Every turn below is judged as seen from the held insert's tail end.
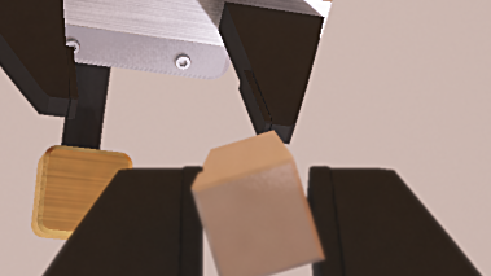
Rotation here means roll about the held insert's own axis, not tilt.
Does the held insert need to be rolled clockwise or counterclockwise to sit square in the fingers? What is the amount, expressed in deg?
Clockwise, 17.0°
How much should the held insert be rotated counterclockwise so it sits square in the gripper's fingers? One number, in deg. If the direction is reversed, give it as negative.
-17.0
